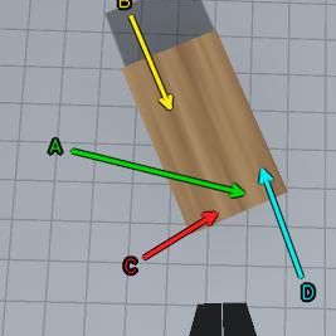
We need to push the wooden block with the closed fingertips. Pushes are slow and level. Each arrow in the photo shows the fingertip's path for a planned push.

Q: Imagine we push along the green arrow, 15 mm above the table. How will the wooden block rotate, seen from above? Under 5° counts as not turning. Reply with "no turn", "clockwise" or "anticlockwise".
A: anticlockwise
